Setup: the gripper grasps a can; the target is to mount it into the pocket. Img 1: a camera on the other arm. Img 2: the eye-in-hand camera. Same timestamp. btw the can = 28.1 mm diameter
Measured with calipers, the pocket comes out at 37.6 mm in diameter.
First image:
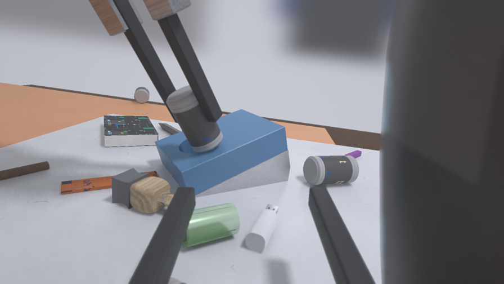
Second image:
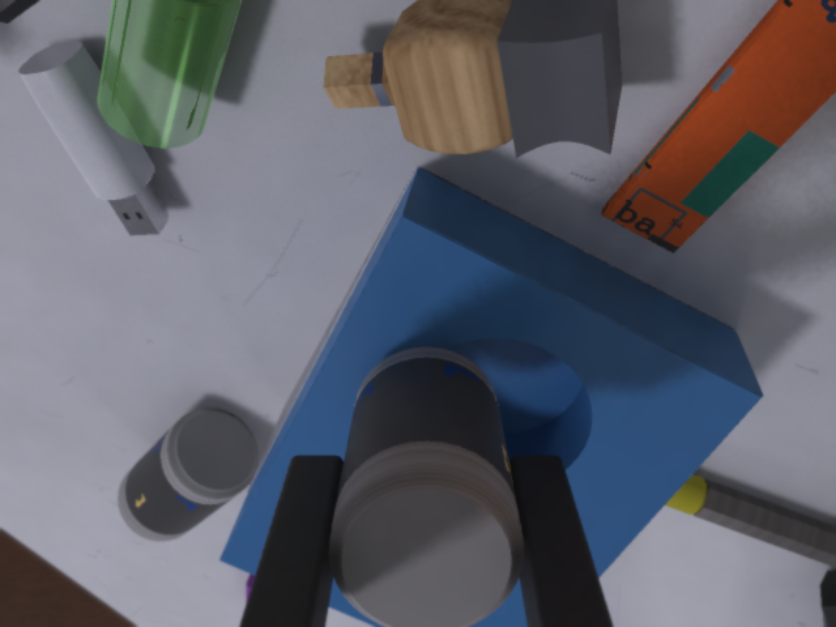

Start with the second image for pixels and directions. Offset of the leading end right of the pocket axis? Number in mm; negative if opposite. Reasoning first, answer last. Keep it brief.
Leading end at (426, 409), pocket at (497, 418)
Gap along the axis ≈ 2.6 mm
Pushed straight in, it lands at (427, 401)
Its miss has a component of 70.8 px left
Scale that way ≈ 5.01 px/mm
Offset = 70.8 / 5.01 = 14.1 mm
=> -14.1
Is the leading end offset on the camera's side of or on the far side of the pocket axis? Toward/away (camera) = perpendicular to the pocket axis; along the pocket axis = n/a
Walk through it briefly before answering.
The second image: leading end at (426, 409), pocket at (497, 418)
The first image: leading end at (208, 143), pocket at (199, 142)
Let g be the gap along the axis, d the offset away from the second image's camera, and s the offset to the right in the second image
s ≈ -14.1 mm
In the second image it looks -1.0 mm out along the axis: 0.59 g + 0.8 d + 0.06 s = -1.0
In the first image it looks -2.7 mm out along the axis: 0.91 g + 0.26 d + 0.32 s = -2.7
Solving: g = 2.6 mm, d = -2.1 mm
=> camera's side
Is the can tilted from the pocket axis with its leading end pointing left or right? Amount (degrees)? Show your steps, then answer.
Leading end at (426, 409)
30 mm back along its center line: (426, 489)
If it were straight, that would be at (407, 515)
The difference has a component of 16.2 px right
At about 6.06 px/mm, that's 16.2 / 6.06 = 2.7 mm
Its tail end leans asin(2.7 / 30) = 5° that way, so its leading end points left
=> 5 degrees left
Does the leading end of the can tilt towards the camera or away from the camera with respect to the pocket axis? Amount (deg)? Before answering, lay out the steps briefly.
If it were straight, the can would be seen about 36° from end-on
It's seen about 26° from end-on
Its tail end leans 36 - 26 = 10° towards the camera, so its leading end points away from the camera
=> 10 degrees away
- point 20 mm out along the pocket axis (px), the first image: (193, 122)
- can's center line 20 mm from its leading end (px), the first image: (198, 124)
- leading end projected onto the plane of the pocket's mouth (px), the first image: (209, 146)
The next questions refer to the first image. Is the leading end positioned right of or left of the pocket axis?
right
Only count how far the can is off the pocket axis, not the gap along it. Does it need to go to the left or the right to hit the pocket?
left
